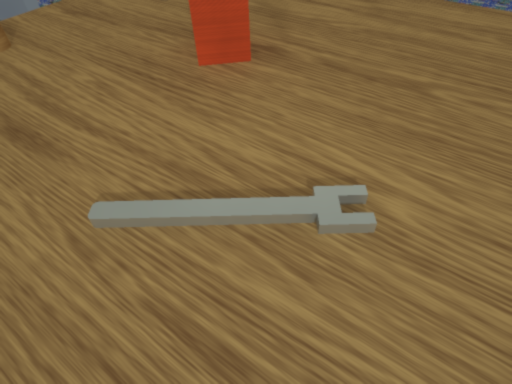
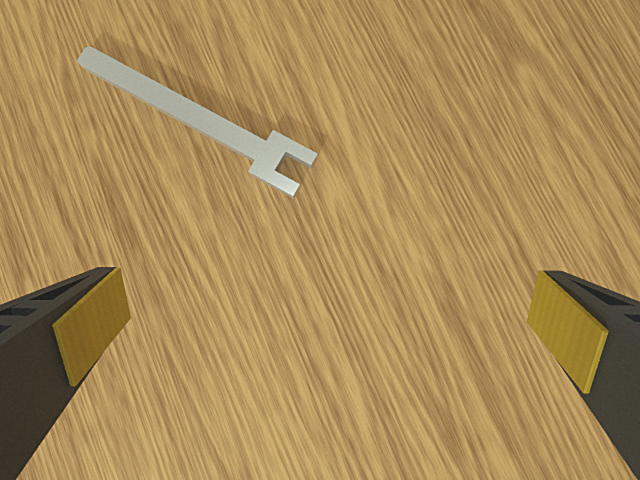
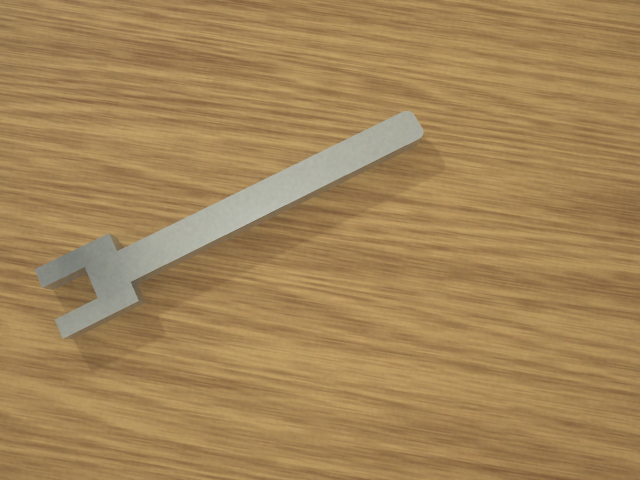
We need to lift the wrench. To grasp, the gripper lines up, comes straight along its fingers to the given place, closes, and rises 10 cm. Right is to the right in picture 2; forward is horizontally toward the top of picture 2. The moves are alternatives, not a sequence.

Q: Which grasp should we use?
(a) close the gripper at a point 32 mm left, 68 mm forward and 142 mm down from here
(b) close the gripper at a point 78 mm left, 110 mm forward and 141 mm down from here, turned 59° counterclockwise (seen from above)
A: (b)
